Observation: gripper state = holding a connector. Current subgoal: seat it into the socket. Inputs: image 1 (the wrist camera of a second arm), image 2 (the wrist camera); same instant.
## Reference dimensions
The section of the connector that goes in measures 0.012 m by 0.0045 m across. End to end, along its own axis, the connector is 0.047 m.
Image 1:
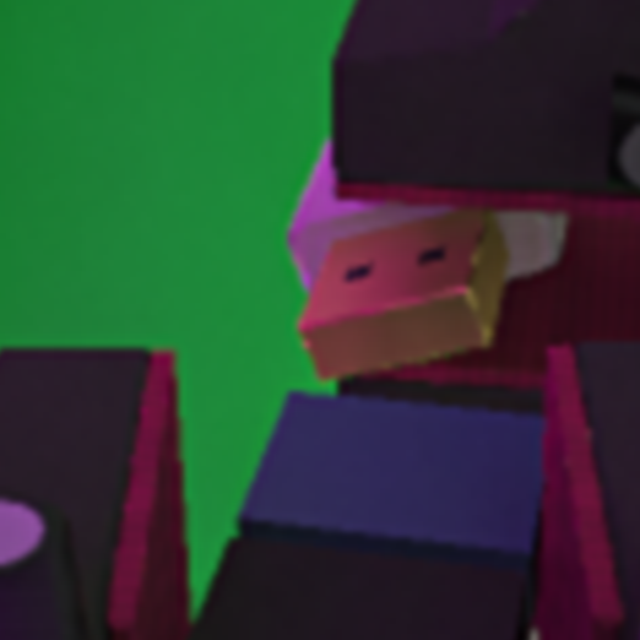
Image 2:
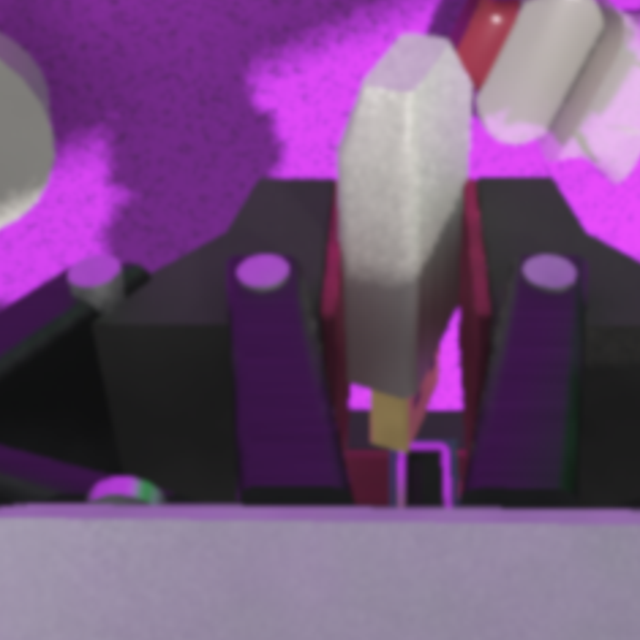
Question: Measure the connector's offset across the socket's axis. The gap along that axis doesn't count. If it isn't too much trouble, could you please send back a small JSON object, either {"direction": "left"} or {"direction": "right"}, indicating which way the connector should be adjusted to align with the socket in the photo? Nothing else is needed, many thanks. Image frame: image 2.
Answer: {"direction": "right"}
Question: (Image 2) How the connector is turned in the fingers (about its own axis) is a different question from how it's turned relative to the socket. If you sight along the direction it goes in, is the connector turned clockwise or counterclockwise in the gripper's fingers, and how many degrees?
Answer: Clockwise, 20 degrees
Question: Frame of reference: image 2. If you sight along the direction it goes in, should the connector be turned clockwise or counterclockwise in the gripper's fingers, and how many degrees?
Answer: Counterclockwise, 20 degrees
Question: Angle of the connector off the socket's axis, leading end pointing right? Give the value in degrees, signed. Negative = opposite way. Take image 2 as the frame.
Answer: 0
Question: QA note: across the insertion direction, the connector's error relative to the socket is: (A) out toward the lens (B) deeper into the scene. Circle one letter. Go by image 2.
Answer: B
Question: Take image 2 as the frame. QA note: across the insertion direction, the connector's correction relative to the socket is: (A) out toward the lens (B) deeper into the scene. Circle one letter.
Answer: A
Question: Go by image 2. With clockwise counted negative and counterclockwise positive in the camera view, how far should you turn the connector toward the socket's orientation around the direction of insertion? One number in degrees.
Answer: +20°
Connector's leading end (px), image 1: [392, 337]
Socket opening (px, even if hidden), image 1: [421, 458]
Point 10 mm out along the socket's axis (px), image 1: [446, 368]
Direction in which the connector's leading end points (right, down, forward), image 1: [-0.19, 0.47, -0.86]
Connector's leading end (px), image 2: [406, 411]
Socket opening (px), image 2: [424, 490]
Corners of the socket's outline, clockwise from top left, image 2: [404, 448], [442, 448], [446, 536], [404, 535]
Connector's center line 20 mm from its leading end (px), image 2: [407, 281]
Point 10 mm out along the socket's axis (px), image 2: [425, 434]
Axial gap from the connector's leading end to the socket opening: 9.8 mm
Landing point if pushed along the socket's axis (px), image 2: [406, 465]
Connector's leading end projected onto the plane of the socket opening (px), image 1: [363, 423]
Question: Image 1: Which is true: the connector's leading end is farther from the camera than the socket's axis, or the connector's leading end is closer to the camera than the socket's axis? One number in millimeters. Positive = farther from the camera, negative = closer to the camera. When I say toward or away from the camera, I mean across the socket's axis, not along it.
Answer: -1.2
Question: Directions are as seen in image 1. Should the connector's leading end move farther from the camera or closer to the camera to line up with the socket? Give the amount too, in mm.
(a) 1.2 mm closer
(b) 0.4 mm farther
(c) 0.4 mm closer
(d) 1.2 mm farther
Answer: d
